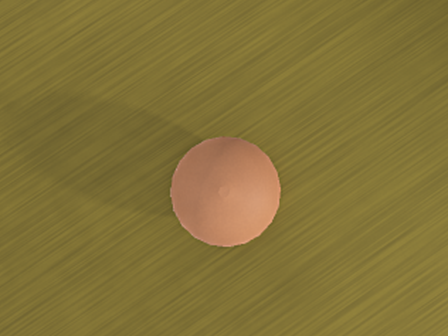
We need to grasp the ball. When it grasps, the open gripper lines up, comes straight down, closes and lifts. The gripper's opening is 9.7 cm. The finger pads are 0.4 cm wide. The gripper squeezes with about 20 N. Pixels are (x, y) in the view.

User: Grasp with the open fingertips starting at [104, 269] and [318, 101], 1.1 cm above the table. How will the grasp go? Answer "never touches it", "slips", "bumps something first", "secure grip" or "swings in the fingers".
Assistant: secure grip
